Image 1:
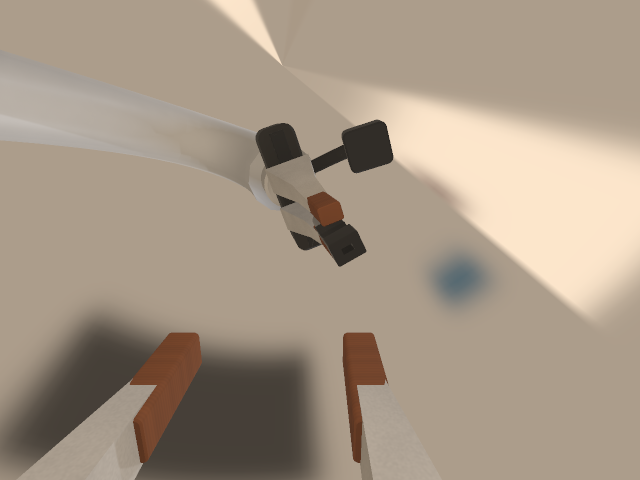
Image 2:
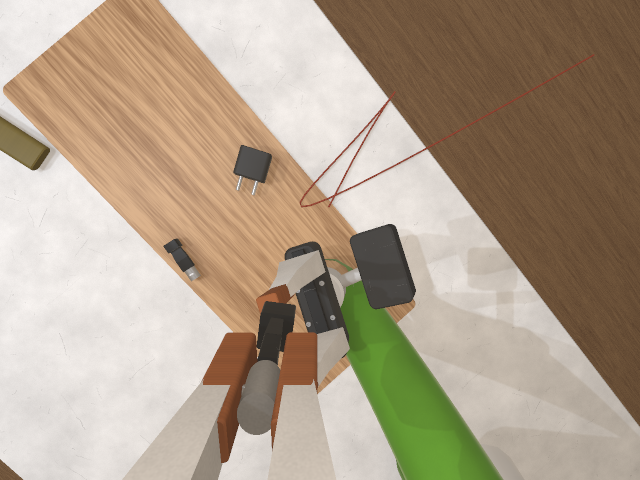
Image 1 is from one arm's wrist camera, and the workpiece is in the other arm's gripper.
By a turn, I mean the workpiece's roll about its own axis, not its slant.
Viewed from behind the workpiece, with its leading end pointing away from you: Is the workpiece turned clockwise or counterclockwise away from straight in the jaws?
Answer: Clockwise
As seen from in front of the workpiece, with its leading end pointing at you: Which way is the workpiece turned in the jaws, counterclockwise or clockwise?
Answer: Counterclockwise
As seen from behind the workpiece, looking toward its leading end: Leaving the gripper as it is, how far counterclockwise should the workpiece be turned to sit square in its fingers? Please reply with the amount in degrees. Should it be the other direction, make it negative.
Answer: 9
